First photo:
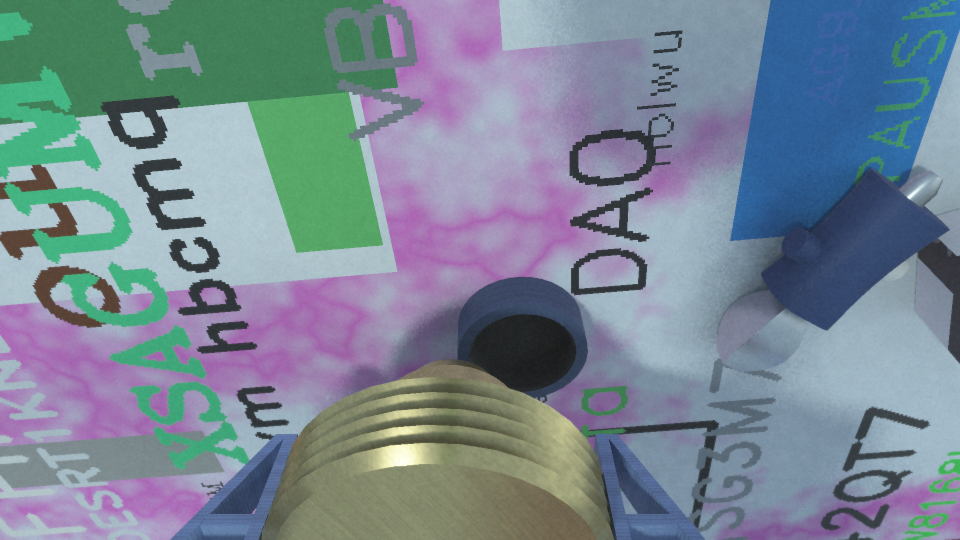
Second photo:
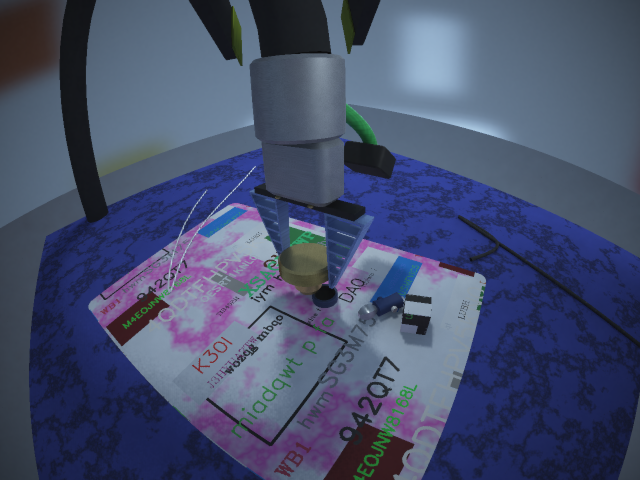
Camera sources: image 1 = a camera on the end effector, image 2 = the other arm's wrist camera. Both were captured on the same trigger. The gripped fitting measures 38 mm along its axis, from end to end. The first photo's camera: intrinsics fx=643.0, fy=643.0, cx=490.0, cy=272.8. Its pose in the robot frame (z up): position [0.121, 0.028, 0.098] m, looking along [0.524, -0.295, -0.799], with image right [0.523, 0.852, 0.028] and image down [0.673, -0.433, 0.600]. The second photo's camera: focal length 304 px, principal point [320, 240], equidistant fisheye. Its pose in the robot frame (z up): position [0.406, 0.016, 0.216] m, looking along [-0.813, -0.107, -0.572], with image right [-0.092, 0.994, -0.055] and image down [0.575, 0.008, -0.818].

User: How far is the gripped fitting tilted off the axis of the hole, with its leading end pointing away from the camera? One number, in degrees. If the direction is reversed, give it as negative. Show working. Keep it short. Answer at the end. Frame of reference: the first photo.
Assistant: Leading end at [452, 395]
30 mm back along its center line: [442, 530]
If it were straight, that would be at [448, 539]
The difference has a component of 8.4 px nearer to the camera
At about 3.58 px/mm, that's 8.4 / 3.58 = 2.3 mm
Its back end leans asin(2.3 / 30) = 4° that way, so its leading end points further from the camera
Answer: +4
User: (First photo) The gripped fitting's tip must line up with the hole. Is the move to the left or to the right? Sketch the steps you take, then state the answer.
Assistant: Leading end at [452, 395], hole at [522, 355]
Gap along the axis ≈ 3.4 mm
Pushed straight in, it lands at [452, 382]
Its miss has a component of 71.2 px to the left
Scale that way ≈ 5.12 px/mm
Offset = 71.2 / 5.12 = 13.9 mm
Answer: right
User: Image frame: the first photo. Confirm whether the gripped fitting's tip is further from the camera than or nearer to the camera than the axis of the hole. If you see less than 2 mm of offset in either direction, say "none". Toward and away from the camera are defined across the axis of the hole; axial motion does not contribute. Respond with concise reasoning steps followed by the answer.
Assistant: The first photo: leading end at [452, 395], hole at [522, 355]
The second photo: leading end at [308, 288], hole at [324, 292]
Let g be the gap along the axis, d the offset away from the first photo's camera, and s the offset to the right in the first photo
s ≈ -13.9 mm
In the first photo it looks 6.5 mm out along the axis: 0.7 g + 0.71 d + 0.06 s = 6.5
In the second photo it looks 4.5 mm out along the axis: 0.71 g - 0.56 d - 0.43 s = 4.5
Solving: g = 3.4 mm, d = 7.0 mm
Answer: further
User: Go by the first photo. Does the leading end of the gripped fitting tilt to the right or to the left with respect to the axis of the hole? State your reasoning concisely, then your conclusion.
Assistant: Leading end at [452, 395]
30 mm back along its center line: [442, 530]
If it were straight, that would be at [448, 539]
The difference has a component of 5.1 px to the left
At about 6.42 px/mm, that's 5.1 / 6.42 = 0.8 mm
Its back end leans asin(0.8 / 30) = 2° that way, so its leading end points to the right
Answer: right
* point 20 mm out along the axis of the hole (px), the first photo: [530, 438]
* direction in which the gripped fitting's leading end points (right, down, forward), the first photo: [0.00, -0.54, 0.84]
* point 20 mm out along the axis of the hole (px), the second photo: [323, 277]
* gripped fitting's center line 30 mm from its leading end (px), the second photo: [306, 263]
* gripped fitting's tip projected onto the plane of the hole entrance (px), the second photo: [308, 291]
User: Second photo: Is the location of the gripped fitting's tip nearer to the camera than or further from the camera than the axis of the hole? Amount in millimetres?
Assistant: further, 3.6 mm
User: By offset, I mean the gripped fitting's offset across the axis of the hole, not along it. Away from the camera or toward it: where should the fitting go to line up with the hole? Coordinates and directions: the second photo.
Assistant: Toward it
